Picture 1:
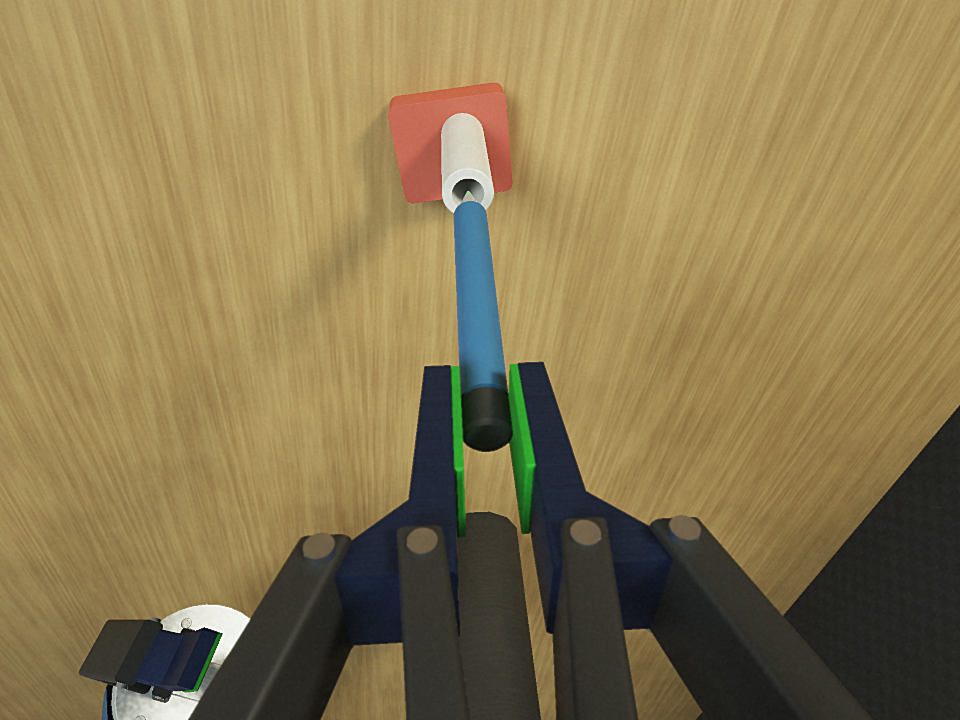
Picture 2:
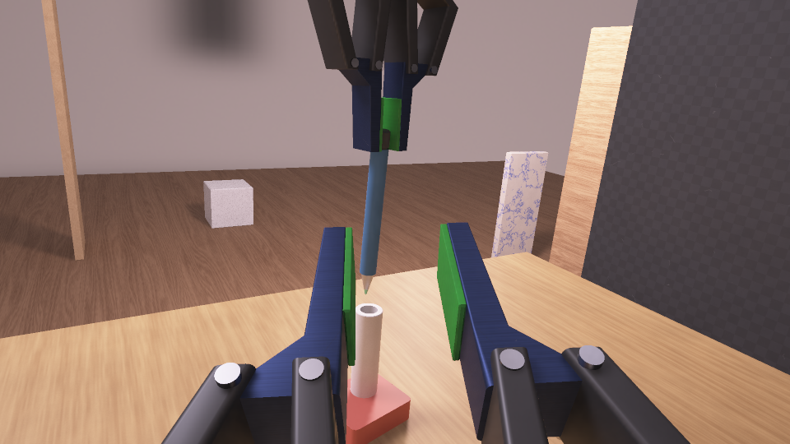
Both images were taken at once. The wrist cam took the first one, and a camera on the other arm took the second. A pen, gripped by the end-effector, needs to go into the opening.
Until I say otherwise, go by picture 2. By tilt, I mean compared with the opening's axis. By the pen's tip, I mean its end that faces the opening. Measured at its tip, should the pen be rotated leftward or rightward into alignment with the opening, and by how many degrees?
Rightward, 2°

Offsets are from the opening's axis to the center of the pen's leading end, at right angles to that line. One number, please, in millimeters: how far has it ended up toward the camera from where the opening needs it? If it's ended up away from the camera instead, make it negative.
-3.7 mm

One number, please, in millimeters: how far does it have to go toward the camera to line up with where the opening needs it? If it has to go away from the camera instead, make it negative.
+3.7 mm

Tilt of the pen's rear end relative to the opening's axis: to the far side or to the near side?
Near side

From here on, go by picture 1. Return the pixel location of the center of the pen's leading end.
(468, 192)

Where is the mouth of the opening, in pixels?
(468, 194)

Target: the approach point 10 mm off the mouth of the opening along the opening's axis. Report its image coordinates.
(469, 206)

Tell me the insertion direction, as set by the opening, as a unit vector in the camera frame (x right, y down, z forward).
[-0.05, -0.63, 0.77]

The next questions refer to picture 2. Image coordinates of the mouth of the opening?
(368, 309)

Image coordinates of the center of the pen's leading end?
(365, 294)

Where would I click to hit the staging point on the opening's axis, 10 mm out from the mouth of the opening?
(369, 295)

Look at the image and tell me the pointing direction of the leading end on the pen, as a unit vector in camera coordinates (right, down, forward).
[-0.11, 0.93, 0.34]

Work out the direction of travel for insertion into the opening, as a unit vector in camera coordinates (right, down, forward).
[-0.07, 0.95, 0.29]

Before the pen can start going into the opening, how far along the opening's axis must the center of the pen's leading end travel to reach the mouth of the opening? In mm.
9.3 mm

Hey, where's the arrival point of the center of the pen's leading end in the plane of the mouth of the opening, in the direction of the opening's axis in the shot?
(364, 306)

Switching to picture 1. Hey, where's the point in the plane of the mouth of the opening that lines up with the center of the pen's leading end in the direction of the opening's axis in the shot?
(467, 181)

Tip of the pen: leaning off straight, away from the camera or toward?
Toward

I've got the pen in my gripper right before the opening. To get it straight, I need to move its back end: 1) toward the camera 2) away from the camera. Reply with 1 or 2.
1

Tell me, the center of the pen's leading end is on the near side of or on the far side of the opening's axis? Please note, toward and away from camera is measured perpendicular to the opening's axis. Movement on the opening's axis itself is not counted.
Near side
